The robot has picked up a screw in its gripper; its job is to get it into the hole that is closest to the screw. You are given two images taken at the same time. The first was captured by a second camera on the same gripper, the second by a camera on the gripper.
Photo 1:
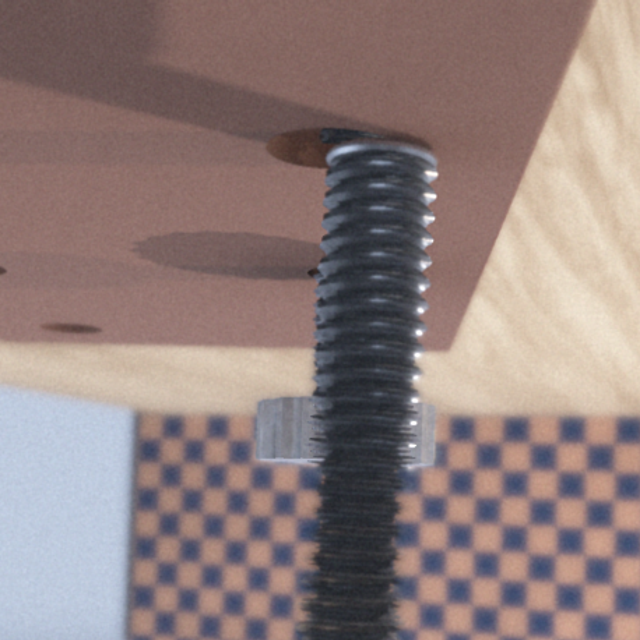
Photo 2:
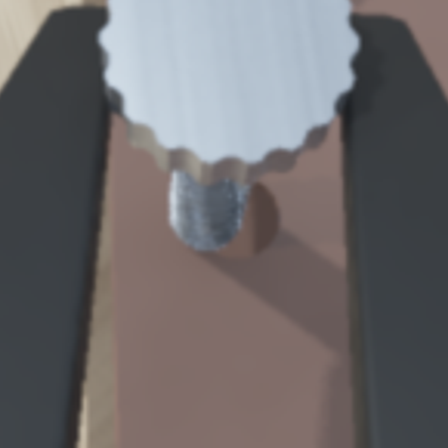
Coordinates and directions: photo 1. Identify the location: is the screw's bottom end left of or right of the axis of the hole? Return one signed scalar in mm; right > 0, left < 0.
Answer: 3.5
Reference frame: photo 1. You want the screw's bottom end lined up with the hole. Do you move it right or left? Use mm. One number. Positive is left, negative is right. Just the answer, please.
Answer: 3.5
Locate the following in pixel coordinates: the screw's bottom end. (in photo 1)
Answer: [382, 155]
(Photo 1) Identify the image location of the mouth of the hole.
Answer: [331, 149]
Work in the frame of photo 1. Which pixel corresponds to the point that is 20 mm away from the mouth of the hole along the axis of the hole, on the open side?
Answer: [322, 434]
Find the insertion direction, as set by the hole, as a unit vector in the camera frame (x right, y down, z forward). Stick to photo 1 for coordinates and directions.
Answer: [0.03, -1.00, 0.08]
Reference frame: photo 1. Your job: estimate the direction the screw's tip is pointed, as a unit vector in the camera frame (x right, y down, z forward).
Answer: [0.07, -0.99, 0.08]
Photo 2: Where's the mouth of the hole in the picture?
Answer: [239, 217]
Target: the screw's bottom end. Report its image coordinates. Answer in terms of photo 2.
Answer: [207, 217]
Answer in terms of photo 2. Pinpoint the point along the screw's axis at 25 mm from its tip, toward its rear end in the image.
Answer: [216, 150]
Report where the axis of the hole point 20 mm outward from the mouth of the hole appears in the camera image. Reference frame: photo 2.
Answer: [242, 165]
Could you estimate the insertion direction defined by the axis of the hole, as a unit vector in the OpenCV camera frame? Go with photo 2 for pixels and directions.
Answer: [-0.10, 0.39, 0.92]
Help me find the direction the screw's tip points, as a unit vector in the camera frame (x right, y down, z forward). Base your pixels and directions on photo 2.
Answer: [-0.14, 0.38, 0.91]
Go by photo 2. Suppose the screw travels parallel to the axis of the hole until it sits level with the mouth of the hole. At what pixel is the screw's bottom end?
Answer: [207, 217]
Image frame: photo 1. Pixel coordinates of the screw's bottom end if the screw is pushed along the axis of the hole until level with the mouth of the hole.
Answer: [382, 151]
